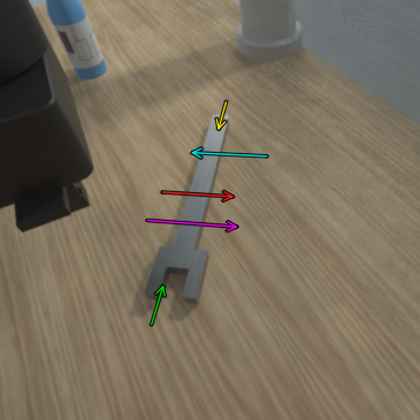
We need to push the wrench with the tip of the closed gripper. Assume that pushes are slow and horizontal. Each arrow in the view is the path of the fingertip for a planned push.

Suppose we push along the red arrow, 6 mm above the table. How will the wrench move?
It slides, and turns clockwise by about 20° (seen from above).
